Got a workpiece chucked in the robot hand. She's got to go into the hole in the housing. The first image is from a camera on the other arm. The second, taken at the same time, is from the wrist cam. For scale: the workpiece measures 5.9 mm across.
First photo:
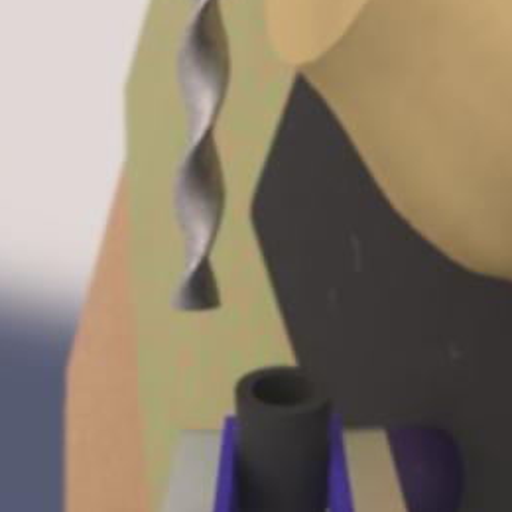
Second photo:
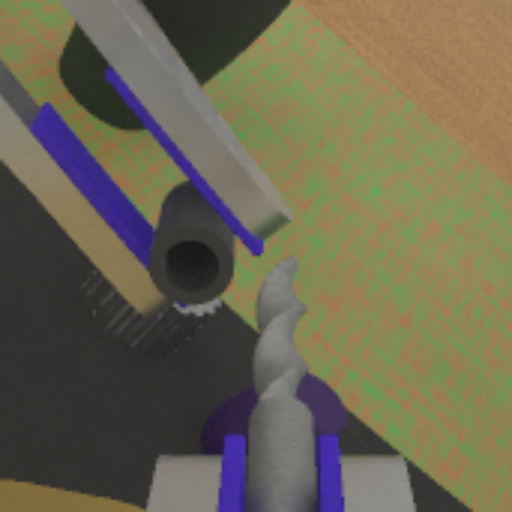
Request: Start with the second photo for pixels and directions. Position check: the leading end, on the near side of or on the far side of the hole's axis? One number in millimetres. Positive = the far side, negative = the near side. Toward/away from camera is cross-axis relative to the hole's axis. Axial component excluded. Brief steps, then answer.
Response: The second photo: leading end at [281, 274], hole at [191, 266]
The first photo: leading end at [196, 306], hole at [283, 389]
Let g be the gap along the axis, d the offset away from the second photo's camera, and s the offset to the right in the second photo
s ≈ 11.2 mm
In the second photo it looks -0.4 mm out along the axis: 0.35 g + 0.93 d - 0.1 s = -0.4
In the first photo it looks 9.6 mm out along the axis: 0.85 g + 0.41 d + 0.34 s = 9.6
Solving: g = 7.9 mm, d = -2.2 mm
=> -2.2
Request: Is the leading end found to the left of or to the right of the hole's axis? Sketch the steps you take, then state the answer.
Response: Leading end at [281, 274], hole at [191, 266]
Gap along the axis ≈ 7.9 mm
Pushed straight in, it lands at [280, 253]
Its miss has a component of 88.6 px right
Scale that way ≈ 7.9 px/mm
Offset = 88.6 / 7.9 = 11.2 mm
=> right
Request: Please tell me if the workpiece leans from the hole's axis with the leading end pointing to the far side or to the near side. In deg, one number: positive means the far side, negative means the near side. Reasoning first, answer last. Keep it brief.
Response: Leading end at [281, 274]
50 mm back along its center line: [281, 497]
If it were straight, that would be at [295, 476]
The difference has a component of 21.6 px to the far side
At about 9.93 px/mm, that's 21.6 / 9.93 = 2.2 mm
Its back end leans asin(2.2 / 50) = 3° that way, so its leading end points to the near side
=> -3
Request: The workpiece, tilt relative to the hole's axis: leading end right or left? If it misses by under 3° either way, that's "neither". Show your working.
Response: Leading end at [281, 274]
50 mm back along its center line: [281, 497]
If it were straight, that would be at [295, 476]
The difference has a component of 13.7 px left
At about 12.18 px/mm, that's 13.7 / 12.18 = 1.1 mm
Its back end leans asin(1.1 / 50) = 1° that way, so its leading end points right
=> neither
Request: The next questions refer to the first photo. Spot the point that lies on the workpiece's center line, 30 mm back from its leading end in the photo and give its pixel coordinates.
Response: [204, 51]
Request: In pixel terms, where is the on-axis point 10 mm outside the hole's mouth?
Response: [283, 313]
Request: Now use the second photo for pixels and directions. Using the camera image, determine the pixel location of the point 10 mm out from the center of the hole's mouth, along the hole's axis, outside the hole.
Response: [187, 294]
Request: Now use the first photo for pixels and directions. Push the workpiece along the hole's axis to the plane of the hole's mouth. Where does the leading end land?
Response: [198, 364]
